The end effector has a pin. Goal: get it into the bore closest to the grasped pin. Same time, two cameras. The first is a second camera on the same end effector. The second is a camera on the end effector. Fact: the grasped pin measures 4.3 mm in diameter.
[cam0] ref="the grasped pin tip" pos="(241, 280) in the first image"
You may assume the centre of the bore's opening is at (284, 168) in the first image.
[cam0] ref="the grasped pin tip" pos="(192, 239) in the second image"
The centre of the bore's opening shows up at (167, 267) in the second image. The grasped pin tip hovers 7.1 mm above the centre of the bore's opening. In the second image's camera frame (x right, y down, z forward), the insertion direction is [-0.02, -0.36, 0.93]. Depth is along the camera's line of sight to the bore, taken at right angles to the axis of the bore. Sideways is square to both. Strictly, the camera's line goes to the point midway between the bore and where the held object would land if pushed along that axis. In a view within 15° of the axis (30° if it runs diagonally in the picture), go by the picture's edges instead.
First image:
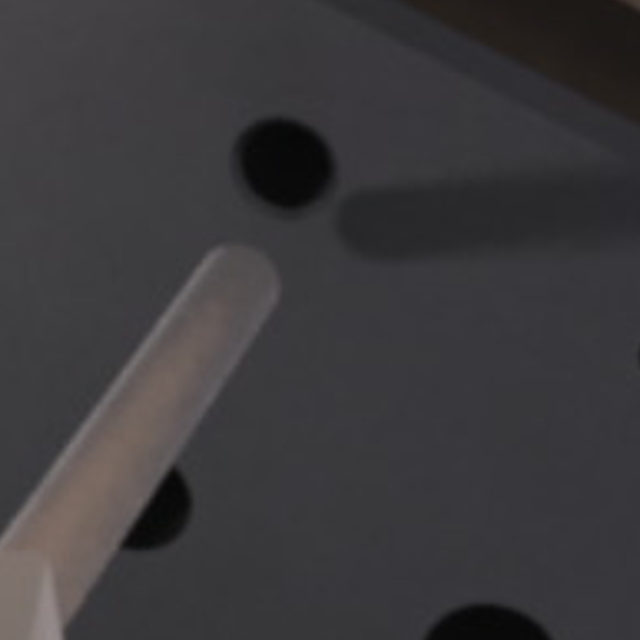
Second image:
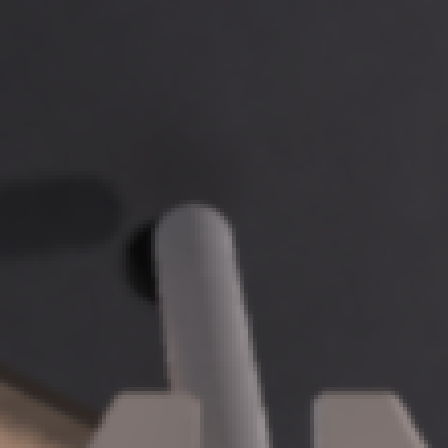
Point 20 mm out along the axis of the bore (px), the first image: (211, 317)
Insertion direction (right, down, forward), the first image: [0.02, -0.54, 0.84]
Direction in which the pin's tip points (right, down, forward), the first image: [0.06, -0.49, 0.87]
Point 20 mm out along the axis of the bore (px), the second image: (168, 367)
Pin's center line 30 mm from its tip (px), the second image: (221, 432)
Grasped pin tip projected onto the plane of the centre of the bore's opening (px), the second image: (191, 207)
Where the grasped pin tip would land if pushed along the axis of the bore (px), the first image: (266, 228)
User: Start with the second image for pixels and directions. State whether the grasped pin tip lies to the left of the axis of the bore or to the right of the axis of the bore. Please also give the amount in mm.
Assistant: Right, 1.4 mm
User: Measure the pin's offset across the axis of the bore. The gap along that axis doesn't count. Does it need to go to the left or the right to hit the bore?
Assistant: left
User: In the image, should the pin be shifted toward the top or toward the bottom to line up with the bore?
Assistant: Toward the bottom
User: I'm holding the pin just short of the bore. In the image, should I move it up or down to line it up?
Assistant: down
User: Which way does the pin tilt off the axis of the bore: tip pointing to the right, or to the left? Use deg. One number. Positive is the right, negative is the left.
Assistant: -2
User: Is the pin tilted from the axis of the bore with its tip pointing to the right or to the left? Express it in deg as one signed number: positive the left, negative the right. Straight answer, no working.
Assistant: 2
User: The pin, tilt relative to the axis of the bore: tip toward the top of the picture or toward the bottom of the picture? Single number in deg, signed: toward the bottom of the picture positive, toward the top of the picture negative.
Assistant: -3
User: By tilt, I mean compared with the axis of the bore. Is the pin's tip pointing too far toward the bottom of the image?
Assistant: No
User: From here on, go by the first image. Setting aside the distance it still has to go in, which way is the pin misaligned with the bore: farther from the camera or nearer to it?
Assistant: Farther
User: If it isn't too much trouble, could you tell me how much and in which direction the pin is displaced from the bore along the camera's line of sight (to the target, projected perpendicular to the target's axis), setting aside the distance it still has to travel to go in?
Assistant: 3.7 mm away from the camera
